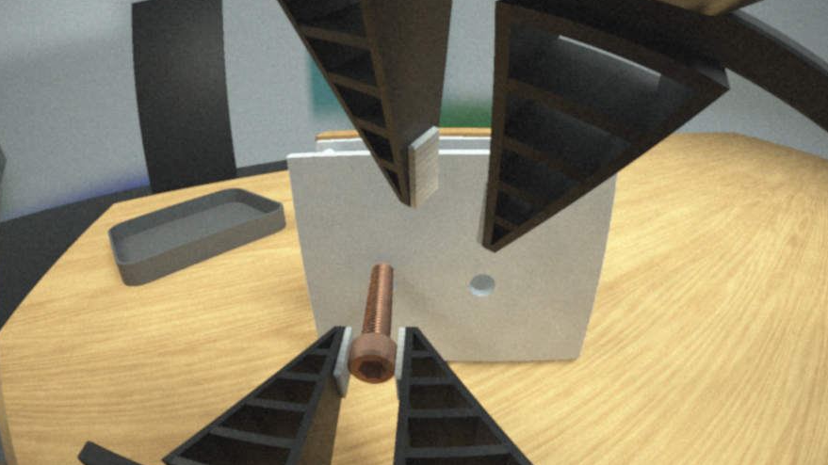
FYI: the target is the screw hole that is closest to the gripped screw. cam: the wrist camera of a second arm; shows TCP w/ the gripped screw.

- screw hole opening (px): [385, 282]
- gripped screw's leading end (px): [383, 272]
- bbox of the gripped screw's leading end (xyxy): [371, 262, 394, 281]
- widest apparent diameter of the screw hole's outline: 25 px
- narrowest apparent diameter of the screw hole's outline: 21 px
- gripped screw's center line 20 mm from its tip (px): [379, 308]
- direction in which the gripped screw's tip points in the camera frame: [-0.01, -0.40, 0.92]
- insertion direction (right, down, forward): [0.12, -0.36, 0.93]
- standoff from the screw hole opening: 1.4 mm
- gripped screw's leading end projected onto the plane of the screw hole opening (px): [383, 270]
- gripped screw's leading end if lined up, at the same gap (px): [384, 284]

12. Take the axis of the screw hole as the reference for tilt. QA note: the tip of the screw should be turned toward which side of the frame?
Right

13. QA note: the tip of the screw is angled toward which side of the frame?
Left

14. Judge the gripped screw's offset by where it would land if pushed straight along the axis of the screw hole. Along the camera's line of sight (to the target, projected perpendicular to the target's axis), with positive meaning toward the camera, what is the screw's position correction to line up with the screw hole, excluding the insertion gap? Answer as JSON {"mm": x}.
{"mm": -4.7}

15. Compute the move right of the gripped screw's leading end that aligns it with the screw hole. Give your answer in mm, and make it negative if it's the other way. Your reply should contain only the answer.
2.1

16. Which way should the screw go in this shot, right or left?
It should go right.
